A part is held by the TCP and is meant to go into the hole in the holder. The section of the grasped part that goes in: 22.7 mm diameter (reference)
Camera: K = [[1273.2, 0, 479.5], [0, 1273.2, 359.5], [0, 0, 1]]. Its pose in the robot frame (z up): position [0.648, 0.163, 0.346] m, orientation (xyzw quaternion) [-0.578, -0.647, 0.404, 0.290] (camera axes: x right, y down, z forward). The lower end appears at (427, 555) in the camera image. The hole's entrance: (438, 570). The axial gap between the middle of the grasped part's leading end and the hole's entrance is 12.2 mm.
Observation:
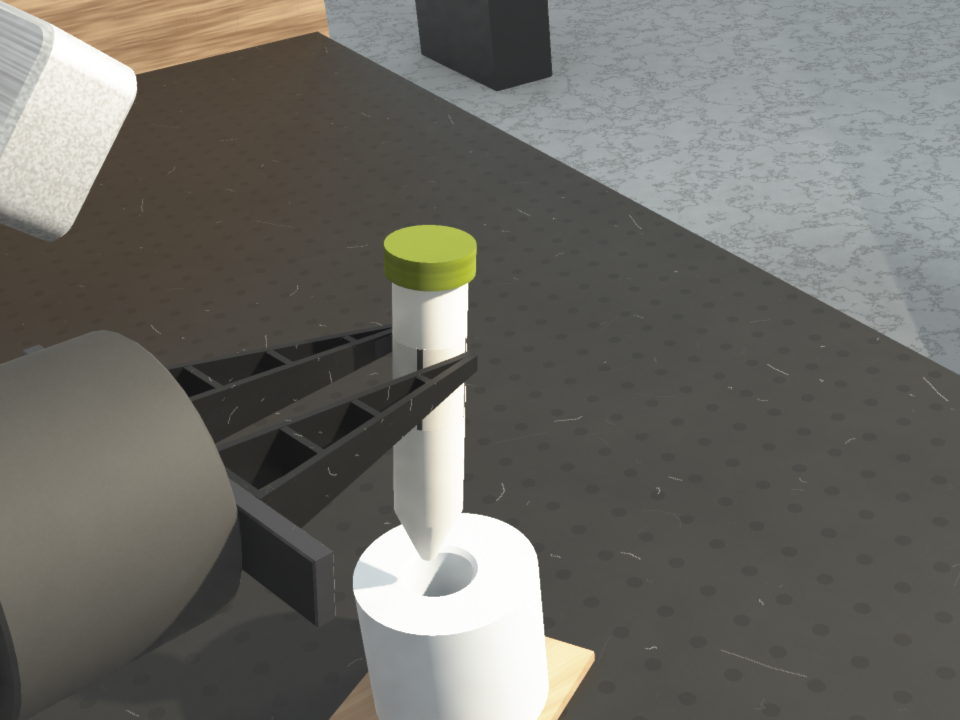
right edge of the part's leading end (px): (436, 555)
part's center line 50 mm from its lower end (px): (428, 430)
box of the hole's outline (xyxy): [404, 548, 472, 593]
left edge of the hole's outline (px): (404, 575)
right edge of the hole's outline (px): (472, 565)
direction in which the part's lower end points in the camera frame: [-0.03, 0.87, 0.49]
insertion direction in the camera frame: [0.09, 0.86, 0.51]
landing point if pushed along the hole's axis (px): (431, 583)
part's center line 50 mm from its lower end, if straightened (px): (410, 432)

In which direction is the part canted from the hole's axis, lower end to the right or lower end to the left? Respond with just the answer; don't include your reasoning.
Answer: left

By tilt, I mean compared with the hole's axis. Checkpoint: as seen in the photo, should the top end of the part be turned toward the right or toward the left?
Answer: left

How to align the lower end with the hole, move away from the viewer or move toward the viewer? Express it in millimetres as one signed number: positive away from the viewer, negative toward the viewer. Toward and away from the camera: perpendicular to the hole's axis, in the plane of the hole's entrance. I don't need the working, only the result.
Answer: 6.2

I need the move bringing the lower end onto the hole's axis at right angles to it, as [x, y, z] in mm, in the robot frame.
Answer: [-6.8, 1.1, 0.0]

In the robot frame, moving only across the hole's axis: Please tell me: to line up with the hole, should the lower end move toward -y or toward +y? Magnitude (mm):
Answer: +y, 1.1 mm

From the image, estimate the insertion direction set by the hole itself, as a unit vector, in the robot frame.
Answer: [0.00, 0.00, -1.00]

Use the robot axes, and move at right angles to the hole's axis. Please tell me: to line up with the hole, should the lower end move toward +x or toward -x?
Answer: -x
